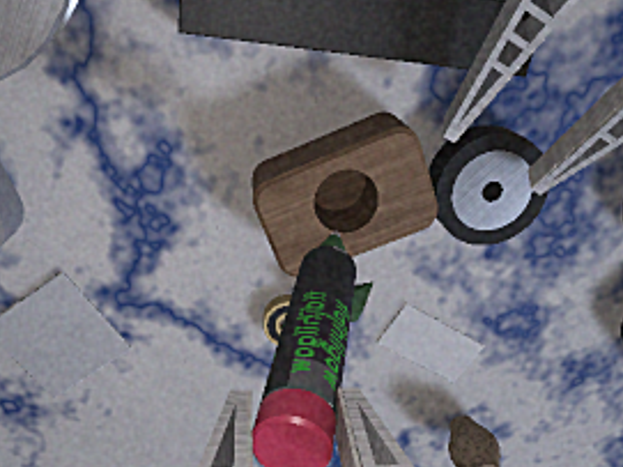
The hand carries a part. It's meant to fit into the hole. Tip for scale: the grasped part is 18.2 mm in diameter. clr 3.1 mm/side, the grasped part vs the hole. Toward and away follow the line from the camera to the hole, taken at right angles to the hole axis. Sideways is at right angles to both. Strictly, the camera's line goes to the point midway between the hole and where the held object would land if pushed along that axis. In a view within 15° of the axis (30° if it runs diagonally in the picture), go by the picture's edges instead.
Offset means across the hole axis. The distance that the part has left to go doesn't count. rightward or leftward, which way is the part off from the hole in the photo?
leftward

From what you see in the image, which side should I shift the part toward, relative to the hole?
The right

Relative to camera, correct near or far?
Near

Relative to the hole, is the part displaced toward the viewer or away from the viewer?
Away from the viewer

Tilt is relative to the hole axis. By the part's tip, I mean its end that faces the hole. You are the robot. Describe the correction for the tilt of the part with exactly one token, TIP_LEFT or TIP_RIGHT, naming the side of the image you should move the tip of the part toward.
TIP_LEFT
